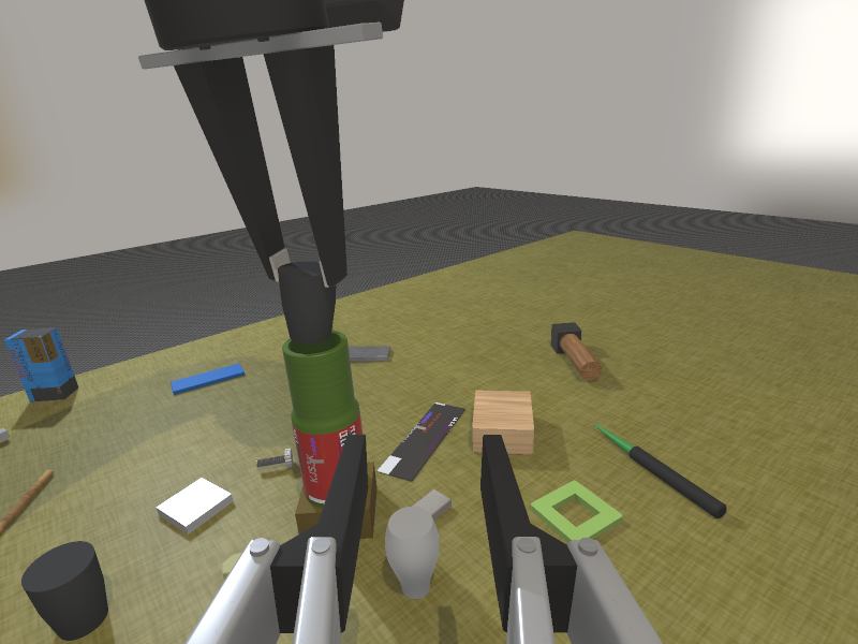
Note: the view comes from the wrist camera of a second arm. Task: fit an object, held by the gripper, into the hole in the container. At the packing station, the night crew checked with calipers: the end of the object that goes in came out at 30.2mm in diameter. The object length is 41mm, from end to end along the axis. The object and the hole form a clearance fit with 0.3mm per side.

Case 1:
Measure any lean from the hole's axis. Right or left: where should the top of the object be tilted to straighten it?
left
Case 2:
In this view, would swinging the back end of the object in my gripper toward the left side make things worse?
No
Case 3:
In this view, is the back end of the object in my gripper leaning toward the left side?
No
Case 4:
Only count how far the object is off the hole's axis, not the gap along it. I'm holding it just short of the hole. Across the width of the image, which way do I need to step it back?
To the right.
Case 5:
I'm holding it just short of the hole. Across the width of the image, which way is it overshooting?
To the left.
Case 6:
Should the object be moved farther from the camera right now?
No
